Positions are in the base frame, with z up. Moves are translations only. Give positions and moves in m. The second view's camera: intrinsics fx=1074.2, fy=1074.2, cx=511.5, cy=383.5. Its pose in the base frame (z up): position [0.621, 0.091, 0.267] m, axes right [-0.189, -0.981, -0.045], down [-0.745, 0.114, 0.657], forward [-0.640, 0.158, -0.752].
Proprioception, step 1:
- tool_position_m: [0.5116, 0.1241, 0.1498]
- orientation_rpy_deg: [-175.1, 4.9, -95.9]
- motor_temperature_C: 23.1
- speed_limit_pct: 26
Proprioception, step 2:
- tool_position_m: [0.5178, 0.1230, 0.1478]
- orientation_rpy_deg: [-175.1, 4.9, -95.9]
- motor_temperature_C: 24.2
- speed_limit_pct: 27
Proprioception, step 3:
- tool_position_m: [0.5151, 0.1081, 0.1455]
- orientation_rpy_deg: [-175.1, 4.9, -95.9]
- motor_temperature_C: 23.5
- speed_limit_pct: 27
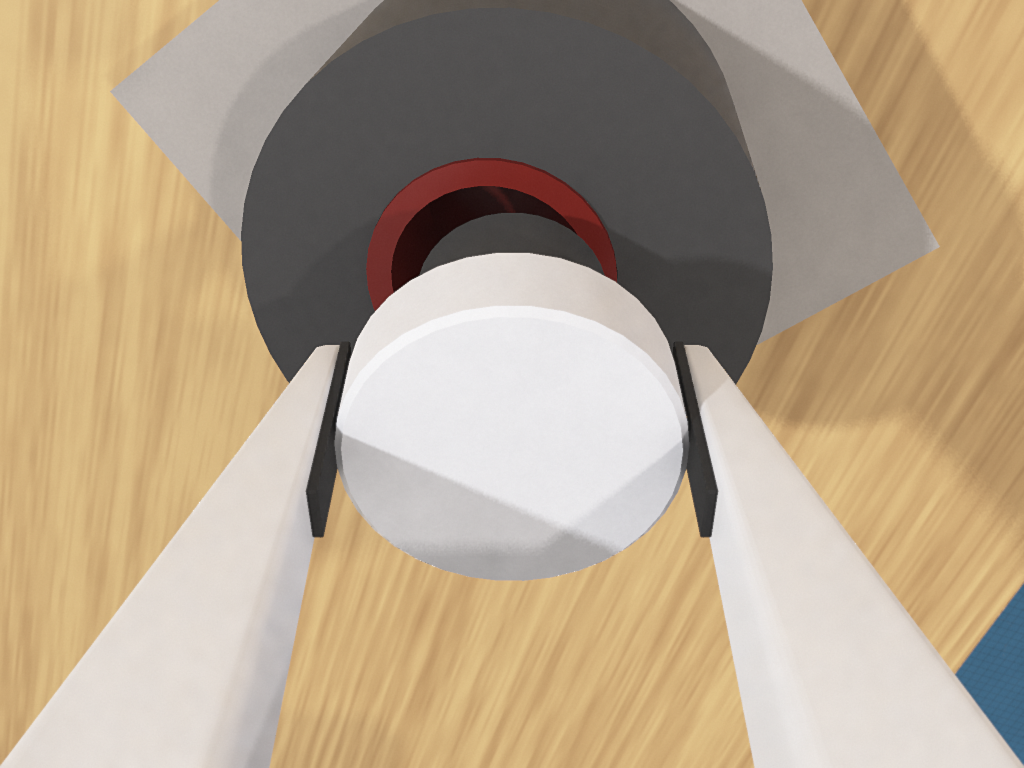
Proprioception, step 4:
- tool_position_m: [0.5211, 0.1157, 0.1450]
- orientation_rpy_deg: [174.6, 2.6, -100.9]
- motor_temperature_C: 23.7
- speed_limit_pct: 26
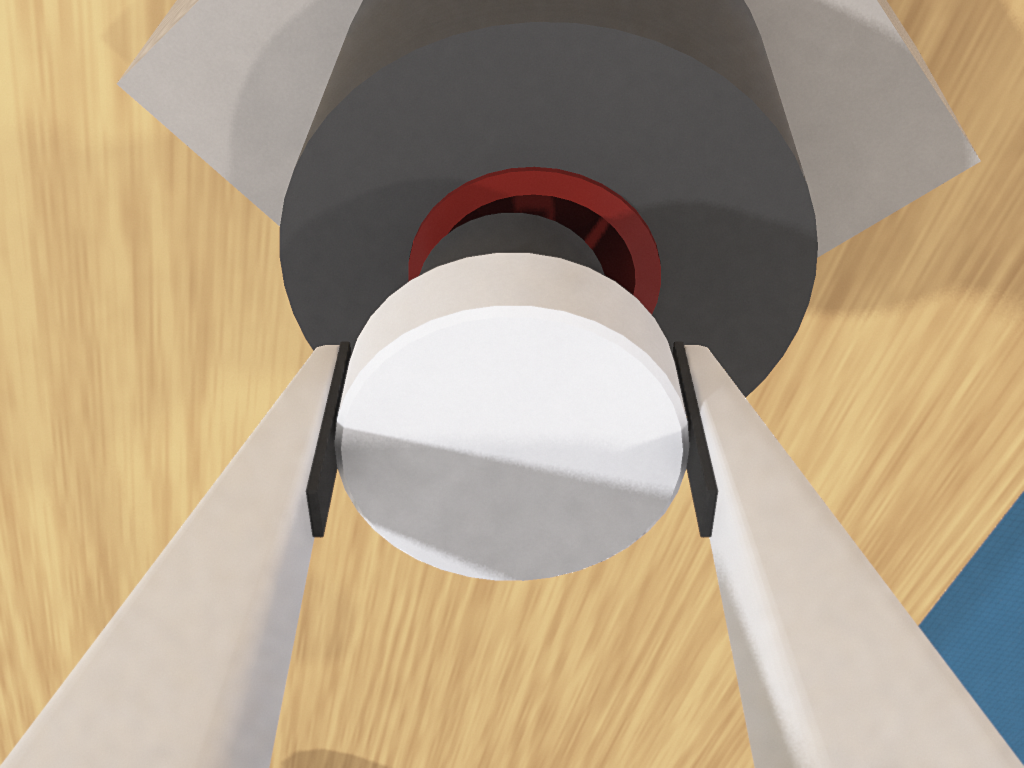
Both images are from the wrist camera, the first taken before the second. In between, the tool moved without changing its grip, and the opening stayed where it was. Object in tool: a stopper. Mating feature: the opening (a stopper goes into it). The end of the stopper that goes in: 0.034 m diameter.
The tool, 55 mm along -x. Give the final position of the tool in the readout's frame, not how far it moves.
[0.4661, 0.1157, 0.1450]

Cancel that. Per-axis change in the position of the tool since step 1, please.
[0.0095, -0.0084, -0.0048]

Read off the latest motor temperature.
23.7 C

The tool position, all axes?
[0.5211, 0.1157, 0.1450]
